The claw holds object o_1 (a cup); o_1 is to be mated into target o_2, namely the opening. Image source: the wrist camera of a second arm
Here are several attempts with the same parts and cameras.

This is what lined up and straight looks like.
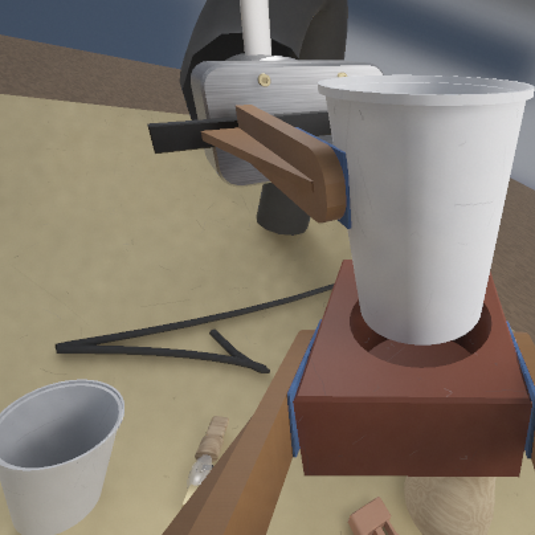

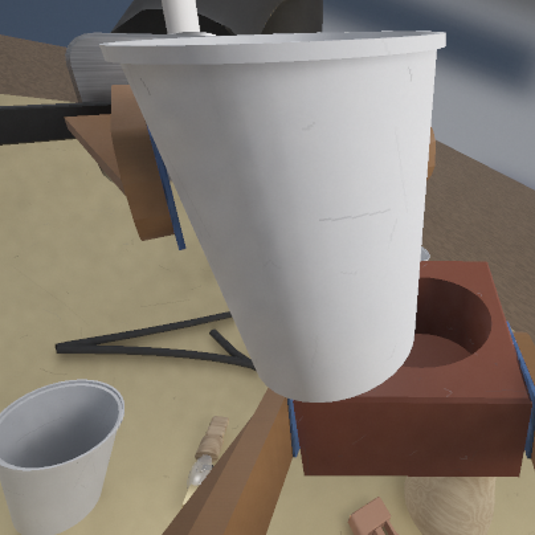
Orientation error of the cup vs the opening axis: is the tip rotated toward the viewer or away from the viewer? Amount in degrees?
Away, 3°
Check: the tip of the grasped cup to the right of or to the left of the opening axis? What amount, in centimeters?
Left, 2.36 cm
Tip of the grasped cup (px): [336, 335]

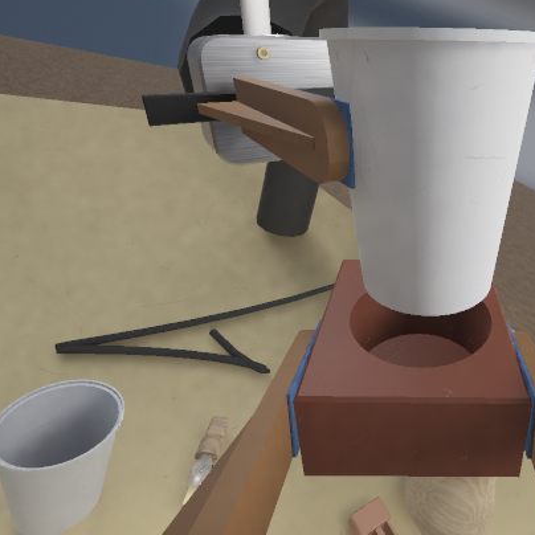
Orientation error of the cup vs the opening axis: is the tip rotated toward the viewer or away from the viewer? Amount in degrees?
0°
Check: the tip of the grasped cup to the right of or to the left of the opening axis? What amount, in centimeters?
Right, 0.17 cm
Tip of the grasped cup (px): [427, 276]

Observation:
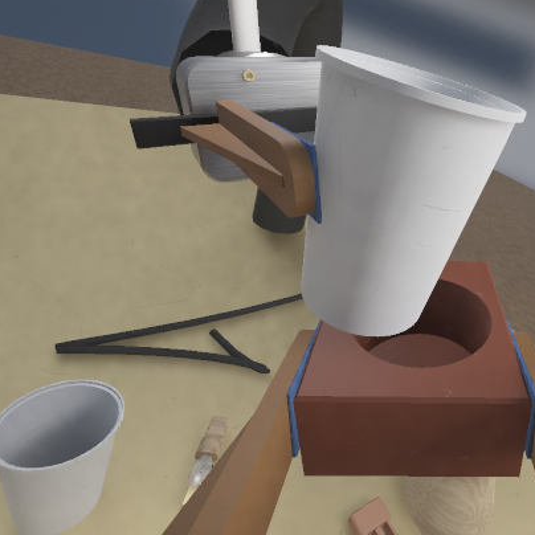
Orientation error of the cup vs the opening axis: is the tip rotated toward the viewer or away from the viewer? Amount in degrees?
Away, 2°
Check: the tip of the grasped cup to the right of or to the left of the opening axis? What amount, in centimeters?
Left, 1.83 cm
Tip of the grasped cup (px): [363, 293]

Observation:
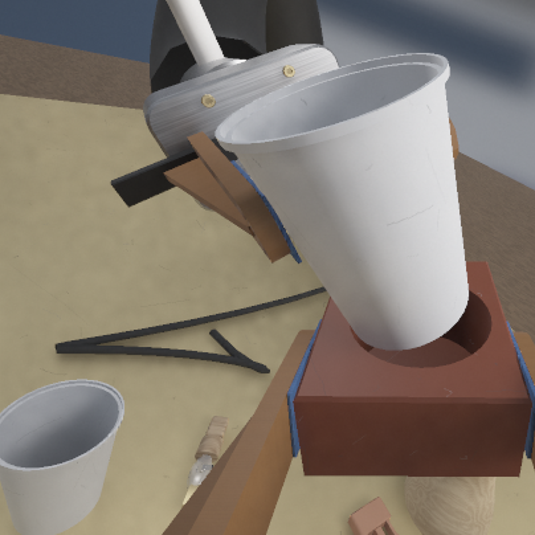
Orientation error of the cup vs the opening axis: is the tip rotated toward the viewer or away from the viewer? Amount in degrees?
Away, 10°
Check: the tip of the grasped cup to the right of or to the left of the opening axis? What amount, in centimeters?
Left, 0.40 cm
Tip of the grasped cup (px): [408, 299]

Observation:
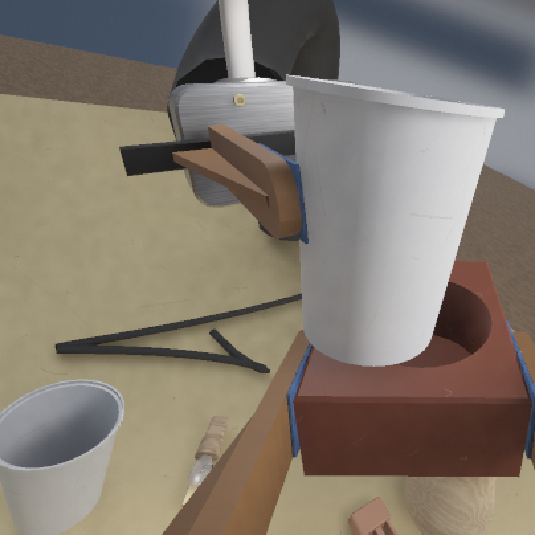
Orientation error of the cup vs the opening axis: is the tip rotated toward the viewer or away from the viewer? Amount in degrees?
Toward, 5°
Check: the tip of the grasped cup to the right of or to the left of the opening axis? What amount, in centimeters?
Left, 1.61 cm
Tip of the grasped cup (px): [369, 323]

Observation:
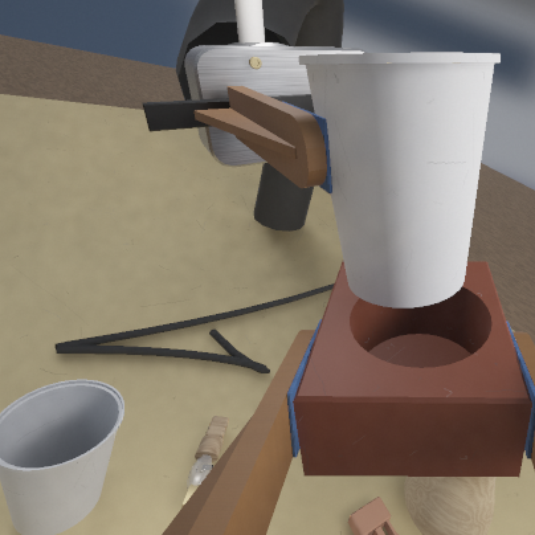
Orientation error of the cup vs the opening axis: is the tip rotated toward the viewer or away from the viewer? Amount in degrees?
Toward, 3°
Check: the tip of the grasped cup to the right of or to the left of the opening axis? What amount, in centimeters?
Left, 0.49 cm
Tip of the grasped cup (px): [406, 274]

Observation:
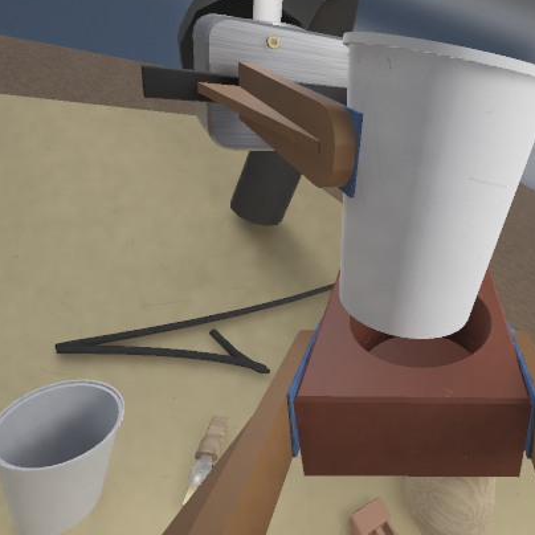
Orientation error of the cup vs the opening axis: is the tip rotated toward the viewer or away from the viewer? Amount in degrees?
Toward, 6°
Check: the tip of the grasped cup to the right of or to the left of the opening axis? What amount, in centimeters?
Left, 0.49 cm
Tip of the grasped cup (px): [405, 298]
